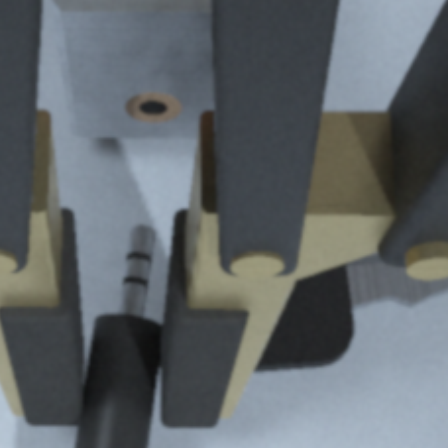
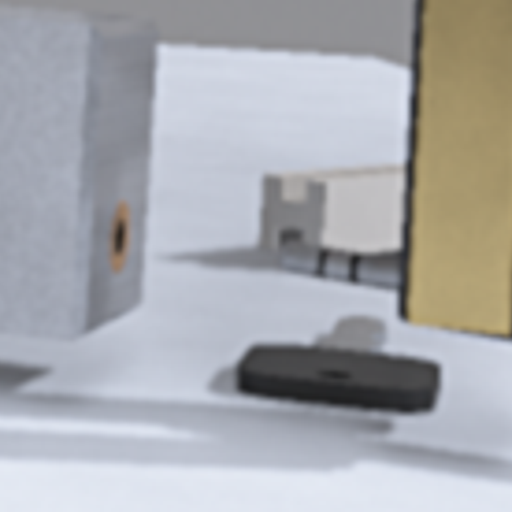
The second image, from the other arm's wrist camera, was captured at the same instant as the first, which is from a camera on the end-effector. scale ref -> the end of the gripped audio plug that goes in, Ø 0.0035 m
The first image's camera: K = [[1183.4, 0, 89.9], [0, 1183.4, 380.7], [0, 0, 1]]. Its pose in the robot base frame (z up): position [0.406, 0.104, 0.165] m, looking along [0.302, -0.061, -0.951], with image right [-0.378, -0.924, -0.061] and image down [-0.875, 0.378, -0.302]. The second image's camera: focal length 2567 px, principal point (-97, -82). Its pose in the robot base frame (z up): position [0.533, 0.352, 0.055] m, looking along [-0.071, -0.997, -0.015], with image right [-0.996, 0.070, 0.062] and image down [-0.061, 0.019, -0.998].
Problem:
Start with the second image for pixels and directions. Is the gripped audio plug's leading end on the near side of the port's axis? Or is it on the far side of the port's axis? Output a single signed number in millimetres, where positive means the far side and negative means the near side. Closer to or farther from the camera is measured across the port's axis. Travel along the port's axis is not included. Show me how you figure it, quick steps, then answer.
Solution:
The second image: tip at (284, 255), port at (119, 237)
The first image: tip at (143, 228), port at (153, 107)
Let g be the gap along the axis, d the offset away from the second image's camera, and s the offset downward in the second image
s ≈ 0.0 mm
In the second image it looks 17.7 mm out along the axis: 0.96 g + 0.27 d = 17.7
In the first image it looks -0.7 mm across the axis (right is positive): 0.99 d - 0.11 s = -0.7
Solving: g = 18.6 mm, d = -0.7 mm
Answer: -0.7

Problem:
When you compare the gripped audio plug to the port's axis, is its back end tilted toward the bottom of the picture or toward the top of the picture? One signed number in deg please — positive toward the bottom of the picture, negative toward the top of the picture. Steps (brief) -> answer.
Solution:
Tip at (284, 255)
10 mm back along its center line: (374, 271)
If it were straight, that would be at (376, 266)
The difference has a component of 5.4 px toward the bottom of the picture
At about 9.5 px/mm, that's 5.4 / 9.5 = 0.6 mm
Its back end leans asin(0.6 / 10) = 3° that way, so its tip points toward the top of the picture
Answer: +3

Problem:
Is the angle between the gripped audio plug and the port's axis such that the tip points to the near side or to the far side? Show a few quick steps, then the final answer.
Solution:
If it were straight, the gripped audio plug would be seen about 78° from end-on
It's seen about 73° from end-on
Its back end leans 78 - 73 = 5° to the near side, so its tip points to the far side
Answer: Far side
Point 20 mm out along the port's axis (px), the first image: (148, 237)
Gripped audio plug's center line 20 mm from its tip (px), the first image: (123, 368)
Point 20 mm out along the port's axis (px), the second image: (298, 257)
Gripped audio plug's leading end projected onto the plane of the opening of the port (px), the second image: (118, 237)
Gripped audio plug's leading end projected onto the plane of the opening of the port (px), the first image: (148, 107)
